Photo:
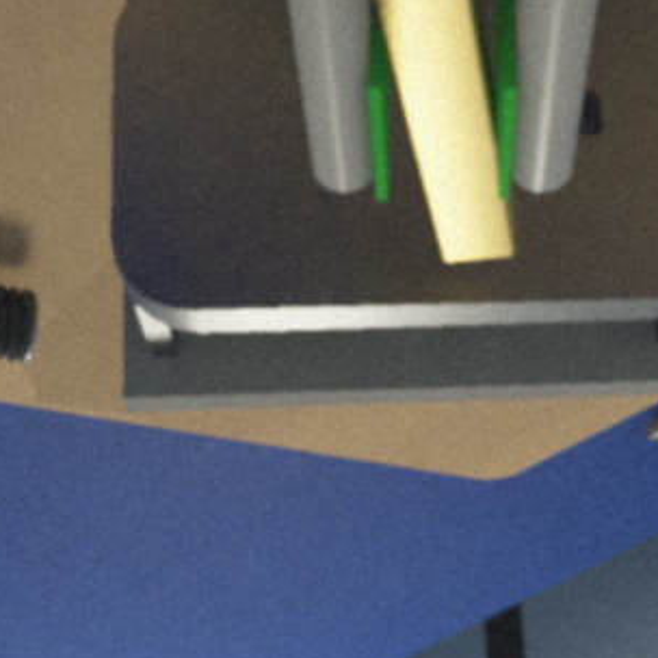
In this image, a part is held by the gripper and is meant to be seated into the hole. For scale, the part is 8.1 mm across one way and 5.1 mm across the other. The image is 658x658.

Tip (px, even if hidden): (479,240)
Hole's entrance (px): (564,113)
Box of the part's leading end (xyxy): [447, 222, 512, 259]
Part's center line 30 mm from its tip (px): (439,54)
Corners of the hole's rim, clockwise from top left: (524,92), (599,91), (603,135), (528,136)
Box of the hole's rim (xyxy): [524, 91, 603, 136]
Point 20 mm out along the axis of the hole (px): (593,2)
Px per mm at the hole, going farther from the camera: 7.1
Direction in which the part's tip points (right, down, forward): [0.14, 0.33, 0.93]
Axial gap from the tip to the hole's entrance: 9 mm
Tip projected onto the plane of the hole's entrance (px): (472,281)
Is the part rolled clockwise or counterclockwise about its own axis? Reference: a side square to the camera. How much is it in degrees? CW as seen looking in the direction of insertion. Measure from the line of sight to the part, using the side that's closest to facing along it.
Clockwise, 10 degrees
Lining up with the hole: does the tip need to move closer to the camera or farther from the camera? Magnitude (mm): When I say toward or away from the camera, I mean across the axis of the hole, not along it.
Farther, 25 mm
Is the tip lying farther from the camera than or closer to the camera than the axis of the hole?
Closer
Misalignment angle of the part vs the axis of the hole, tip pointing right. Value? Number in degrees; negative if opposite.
12
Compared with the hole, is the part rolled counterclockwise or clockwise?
Clockwise
